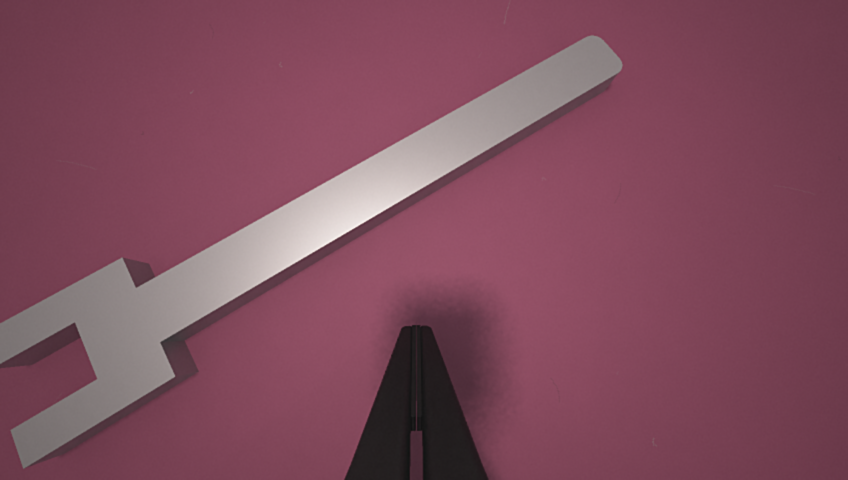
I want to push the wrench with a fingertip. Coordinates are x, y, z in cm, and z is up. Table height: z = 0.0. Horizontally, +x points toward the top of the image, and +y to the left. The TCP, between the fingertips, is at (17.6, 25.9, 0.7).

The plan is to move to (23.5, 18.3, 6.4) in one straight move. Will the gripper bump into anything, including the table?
No.

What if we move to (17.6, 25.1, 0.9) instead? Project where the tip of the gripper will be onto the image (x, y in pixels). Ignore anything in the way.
(438, 331)

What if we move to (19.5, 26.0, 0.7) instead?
(413, 279)
